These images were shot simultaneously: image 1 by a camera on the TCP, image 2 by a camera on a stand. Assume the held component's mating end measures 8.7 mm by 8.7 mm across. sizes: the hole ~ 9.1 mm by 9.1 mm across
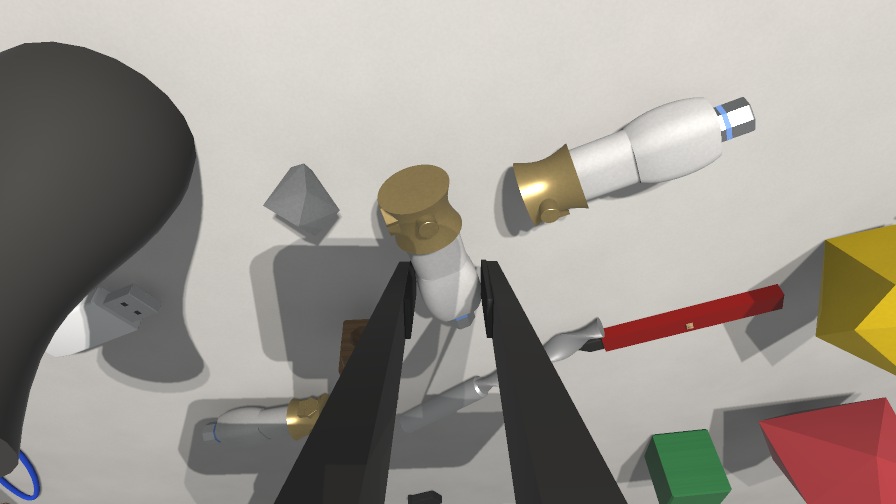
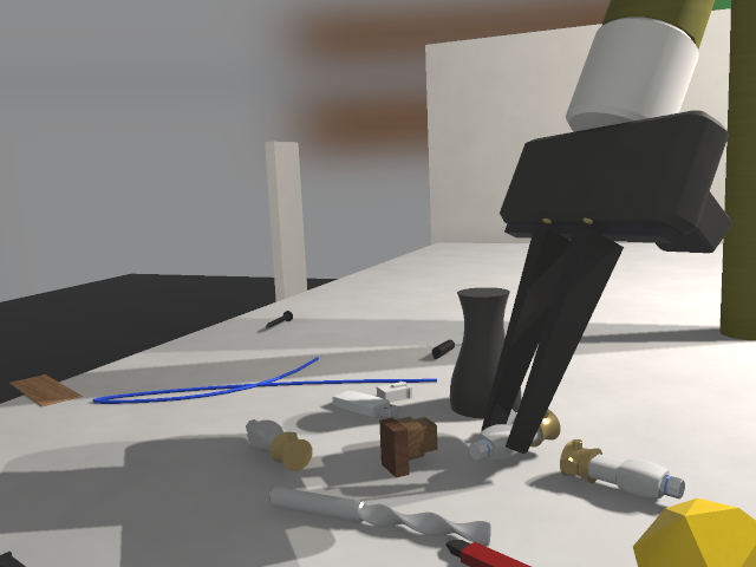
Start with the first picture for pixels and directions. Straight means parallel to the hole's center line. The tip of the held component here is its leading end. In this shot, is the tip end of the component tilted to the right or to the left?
It's tilted to the right.
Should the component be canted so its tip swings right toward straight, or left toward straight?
Left
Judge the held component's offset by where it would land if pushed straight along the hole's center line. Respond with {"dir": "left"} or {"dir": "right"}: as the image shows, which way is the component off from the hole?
{"dir": "right"}
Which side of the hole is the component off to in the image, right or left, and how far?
Right, 32.9 mm
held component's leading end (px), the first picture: (461,317)
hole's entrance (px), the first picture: (363,337)
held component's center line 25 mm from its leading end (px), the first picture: (443,270)
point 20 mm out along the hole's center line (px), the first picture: (355,301)
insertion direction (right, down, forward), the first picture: [0.01, 0.68, 0.73]
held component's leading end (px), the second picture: (474,451)
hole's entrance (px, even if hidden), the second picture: (431,433)
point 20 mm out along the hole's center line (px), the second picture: (462,426)
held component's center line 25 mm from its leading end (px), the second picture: (508,439)
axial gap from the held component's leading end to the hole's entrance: 8.1 mm
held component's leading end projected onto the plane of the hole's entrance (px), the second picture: (461,454)
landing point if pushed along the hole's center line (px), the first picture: (461,331)
